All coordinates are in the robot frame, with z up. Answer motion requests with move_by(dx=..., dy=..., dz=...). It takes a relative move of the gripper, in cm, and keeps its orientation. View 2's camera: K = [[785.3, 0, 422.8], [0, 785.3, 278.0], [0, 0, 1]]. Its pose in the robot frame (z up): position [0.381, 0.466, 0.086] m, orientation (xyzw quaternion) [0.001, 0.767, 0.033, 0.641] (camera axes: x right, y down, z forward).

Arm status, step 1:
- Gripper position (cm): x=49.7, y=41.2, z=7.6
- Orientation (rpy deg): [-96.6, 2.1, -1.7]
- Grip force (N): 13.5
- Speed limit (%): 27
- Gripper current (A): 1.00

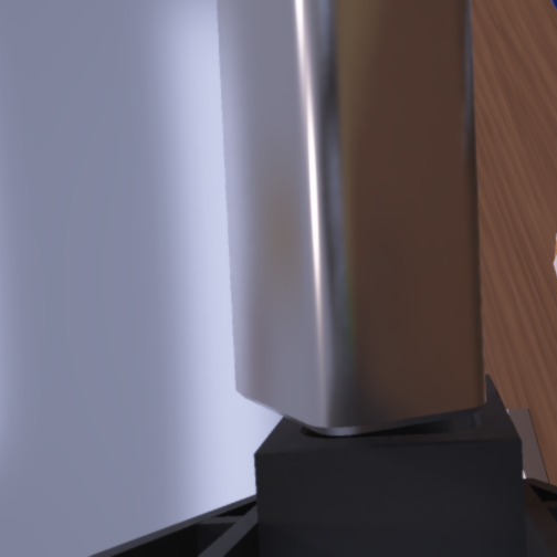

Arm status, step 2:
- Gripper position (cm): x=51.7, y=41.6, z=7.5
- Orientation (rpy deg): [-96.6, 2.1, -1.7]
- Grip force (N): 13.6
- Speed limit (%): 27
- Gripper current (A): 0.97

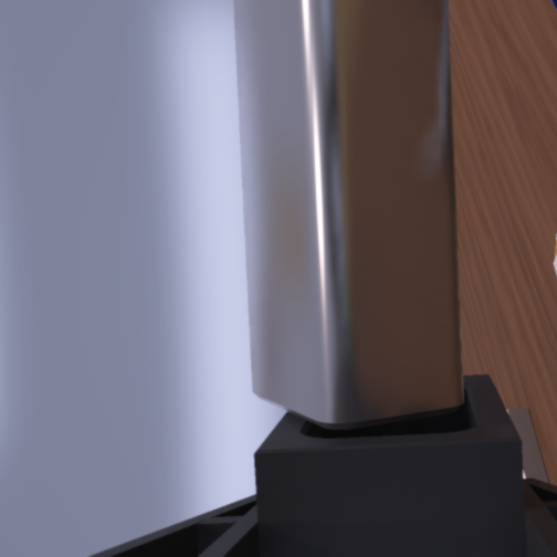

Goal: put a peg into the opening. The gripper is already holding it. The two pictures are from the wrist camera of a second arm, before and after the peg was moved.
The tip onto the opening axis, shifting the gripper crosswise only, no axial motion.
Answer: move_by(dx=-0.1, dy=0.0, dz=-0.7)
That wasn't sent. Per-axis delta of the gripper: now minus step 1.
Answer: x=2.0, y=0.4, z=-0.1
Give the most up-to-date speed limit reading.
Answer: 27%
